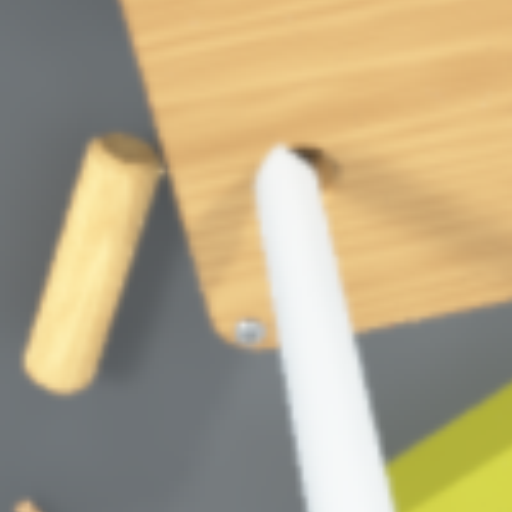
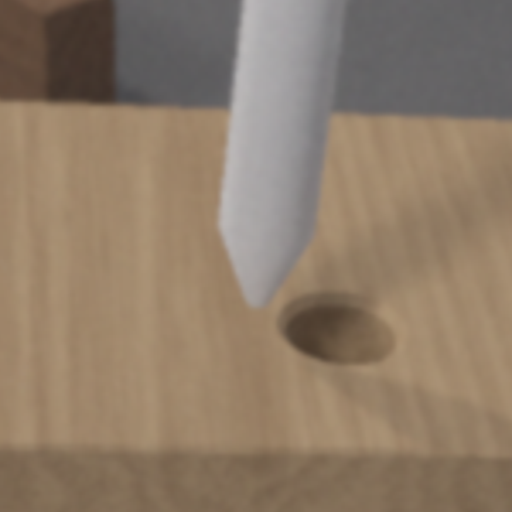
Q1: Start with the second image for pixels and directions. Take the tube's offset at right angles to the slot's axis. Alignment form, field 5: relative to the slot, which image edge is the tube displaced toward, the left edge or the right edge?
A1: Left edge
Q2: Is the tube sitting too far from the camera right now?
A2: No
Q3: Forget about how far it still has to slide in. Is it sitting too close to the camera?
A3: Yes
